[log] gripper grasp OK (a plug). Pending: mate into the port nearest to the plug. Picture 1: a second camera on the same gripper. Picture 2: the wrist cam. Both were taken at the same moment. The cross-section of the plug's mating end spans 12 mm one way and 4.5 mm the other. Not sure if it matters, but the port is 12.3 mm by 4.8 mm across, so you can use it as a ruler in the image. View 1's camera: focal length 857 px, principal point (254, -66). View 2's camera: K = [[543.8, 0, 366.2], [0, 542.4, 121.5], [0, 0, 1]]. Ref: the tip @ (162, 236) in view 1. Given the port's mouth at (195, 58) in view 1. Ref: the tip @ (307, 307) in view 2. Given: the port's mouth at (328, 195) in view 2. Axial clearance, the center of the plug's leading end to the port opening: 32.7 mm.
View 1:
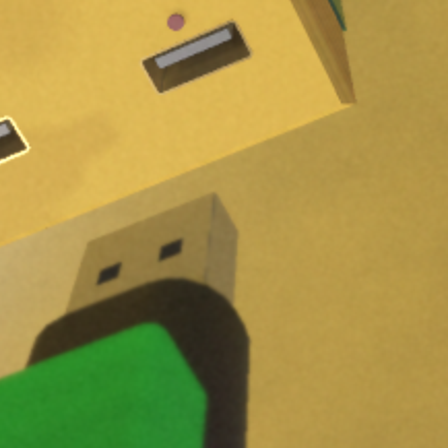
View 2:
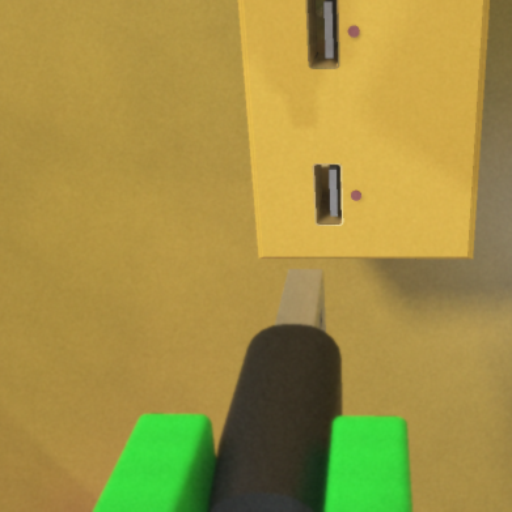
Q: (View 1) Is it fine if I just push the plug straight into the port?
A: Yes. It's lined up and straight, so guide it straight in.
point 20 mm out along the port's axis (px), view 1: (178, 151)
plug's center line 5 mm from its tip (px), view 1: (154, 278)
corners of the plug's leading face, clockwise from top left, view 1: (86, 240), (215, 189), (239, 232), (111, 281)
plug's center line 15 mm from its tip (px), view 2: (292, 400)
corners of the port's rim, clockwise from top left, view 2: (314, 164), (340, 164), (341, 224), (316, 224)
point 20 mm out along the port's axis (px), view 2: (317, 253)
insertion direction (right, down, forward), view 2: [0.01, -0.32, 0.95]
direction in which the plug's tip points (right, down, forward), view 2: [0.01, -0.32, 0.95]
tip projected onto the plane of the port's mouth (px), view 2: (328, 195)
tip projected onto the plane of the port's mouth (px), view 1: (196, 58)
